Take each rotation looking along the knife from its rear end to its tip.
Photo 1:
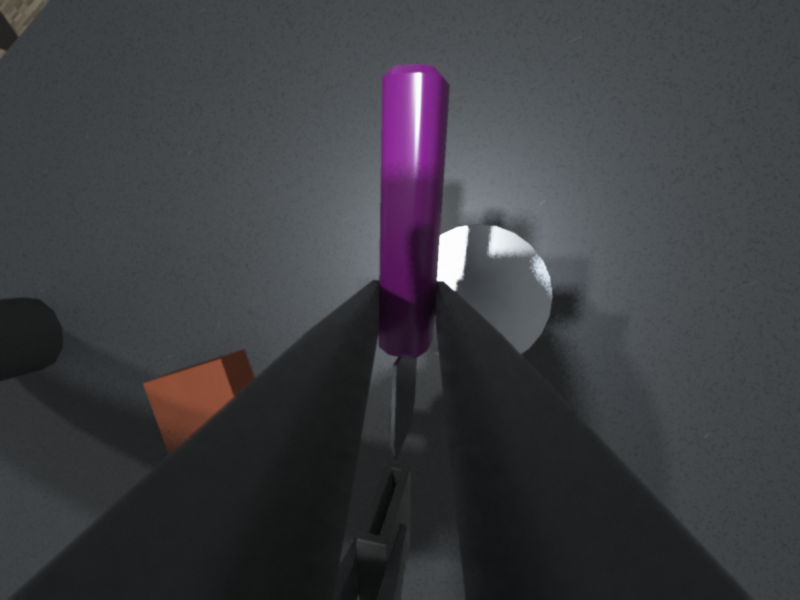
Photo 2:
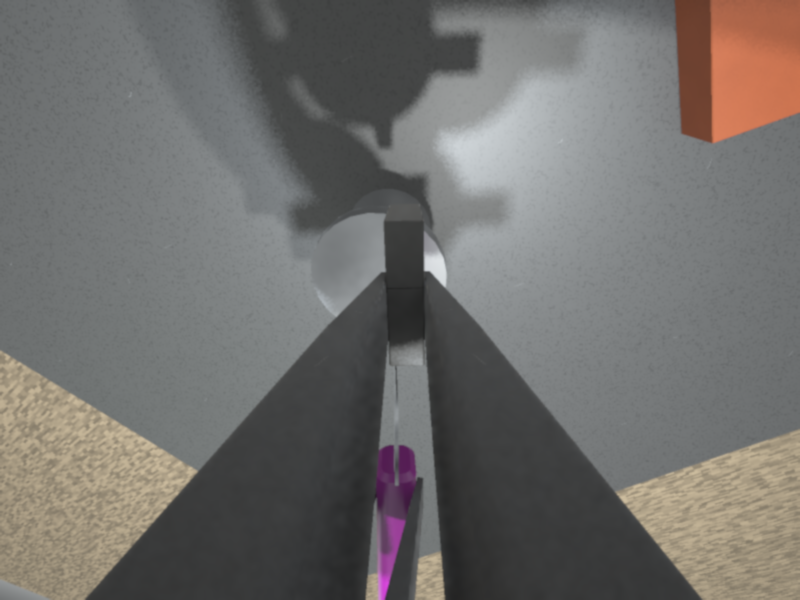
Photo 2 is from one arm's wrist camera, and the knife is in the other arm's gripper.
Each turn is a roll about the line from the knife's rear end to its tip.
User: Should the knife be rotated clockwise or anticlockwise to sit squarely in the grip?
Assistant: anticlockwise
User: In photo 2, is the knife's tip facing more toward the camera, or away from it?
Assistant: toward
